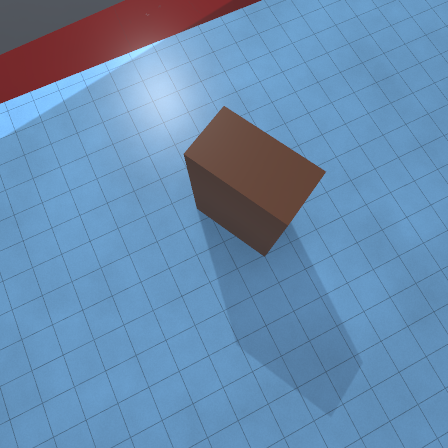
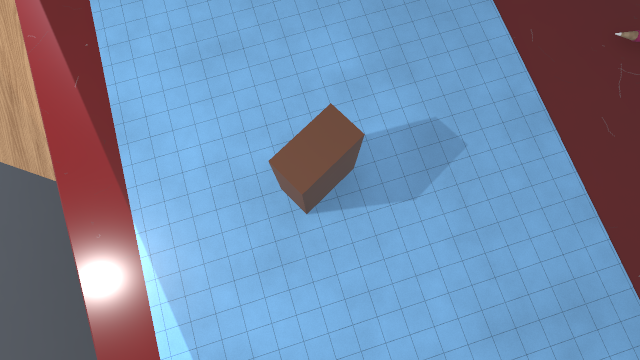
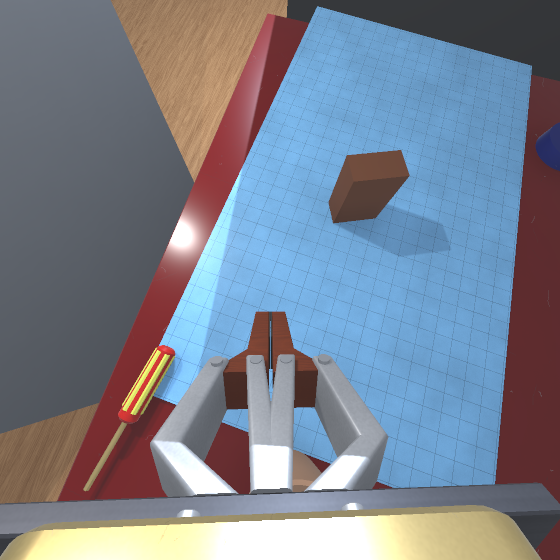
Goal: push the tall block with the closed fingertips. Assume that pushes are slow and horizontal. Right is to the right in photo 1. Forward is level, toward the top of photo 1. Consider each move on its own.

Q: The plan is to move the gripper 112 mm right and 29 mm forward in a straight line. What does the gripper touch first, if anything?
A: Nothing

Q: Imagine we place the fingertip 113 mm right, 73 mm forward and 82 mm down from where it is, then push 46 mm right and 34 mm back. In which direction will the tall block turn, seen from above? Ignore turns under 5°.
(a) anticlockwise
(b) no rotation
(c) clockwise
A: a

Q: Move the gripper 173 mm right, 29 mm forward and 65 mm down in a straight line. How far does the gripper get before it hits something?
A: About 175 mm

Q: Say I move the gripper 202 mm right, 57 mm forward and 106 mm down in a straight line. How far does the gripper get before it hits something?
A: About 169 mm

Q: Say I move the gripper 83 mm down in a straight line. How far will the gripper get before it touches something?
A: All the way

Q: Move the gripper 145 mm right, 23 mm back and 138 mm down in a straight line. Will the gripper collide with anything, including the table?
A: Yes
